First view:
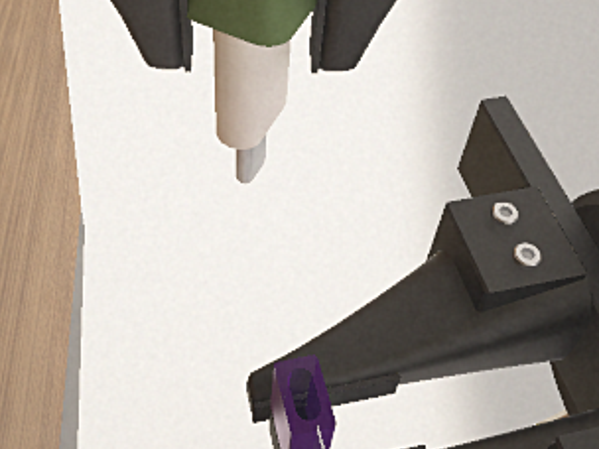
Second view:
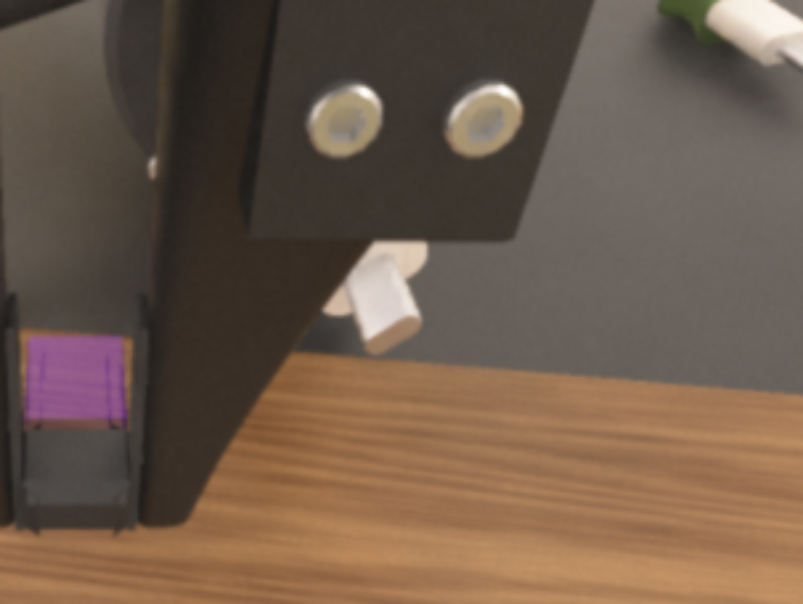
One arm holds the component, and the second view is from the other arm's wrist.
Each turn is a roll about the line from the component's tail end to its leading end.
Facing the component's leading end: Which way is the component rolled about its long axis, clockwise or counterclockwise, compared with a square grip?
counterclockwise
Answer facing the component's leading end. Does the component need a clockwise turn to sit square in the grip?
yes
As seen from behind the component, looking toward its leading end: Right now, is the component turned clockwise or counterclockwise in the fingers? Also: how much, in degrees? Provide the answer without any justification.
28.1° clockwise
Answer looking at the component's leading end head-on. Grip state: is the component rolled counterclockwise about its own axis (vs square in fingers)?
yes
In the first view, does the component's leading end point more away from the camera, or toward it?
away
